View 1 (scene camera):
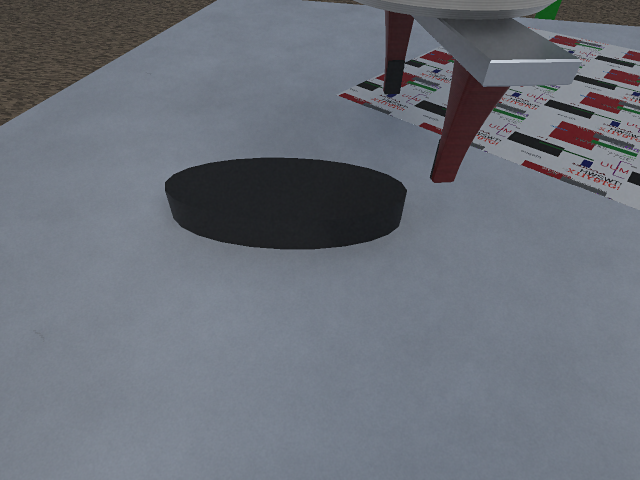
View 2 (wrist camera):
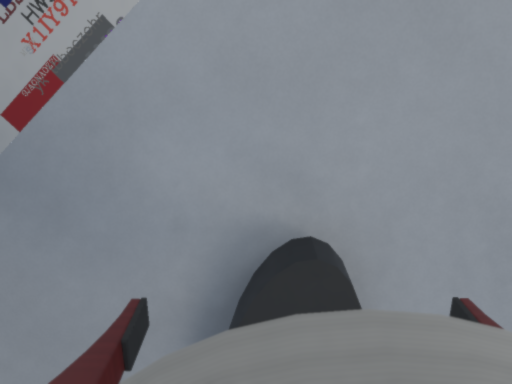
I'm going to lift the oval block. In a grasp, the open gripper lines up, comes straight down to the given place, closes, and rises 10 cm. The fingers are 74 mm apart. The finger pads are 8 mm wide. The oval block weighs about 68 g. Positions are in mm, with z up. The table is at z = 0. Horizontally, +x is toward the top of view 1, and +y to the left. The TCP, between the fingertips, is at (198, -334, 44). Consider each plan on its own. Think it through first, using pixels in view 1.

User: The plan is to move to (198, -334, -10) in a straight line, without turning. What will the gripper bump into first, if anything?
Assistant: Path of the gripper's tip: (412, 129) to (393, 222)
Height above the table: 44 mm to -10 mm
After 44 mm, a finger hits the table at (387, 167).
Answer: The table

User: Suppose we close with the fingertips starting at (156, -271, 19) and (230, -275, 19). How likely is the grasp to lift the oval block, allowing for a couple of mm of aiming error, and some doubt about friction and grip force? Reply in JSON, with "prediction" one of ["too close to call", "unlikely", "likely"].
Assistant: Open fingertips: (261, 232) and (284, 140)
Their height above the table: 19 mm
Way in: clear.
Between the pads: nothing. They close 2 mm short of it.
Answer: {"prediction": "unlikely"}

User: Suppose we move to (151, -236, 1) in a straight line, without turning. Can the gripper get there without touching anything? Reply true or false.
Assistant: Path of the gripper's tip: (412, 129) to (181, 272)
Height above the table: 44 mm to 1 mm
After 73 mm, a finger hits the oval block at (277, 167).
Answer: false

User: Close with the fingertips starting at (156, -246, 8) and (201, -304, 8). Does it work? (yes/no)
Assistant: Open fingertips: (203, 251) and (339, 189)
Their height above the table: 8 mm
Way in: a finger hits the oval block at (347, 179).
Answer: no

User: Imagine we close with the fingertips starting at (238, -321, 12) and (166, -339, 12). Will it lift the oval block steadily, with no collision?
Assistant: Open fingertips: (366, 147) and (422, 232)
Their height above the table: 12 mm
Way in: clear.
The fingers overlap it by 5 mm from their tips.
They meet a corner or a slope.
That's too steep for friction to hold.
Answer: No.
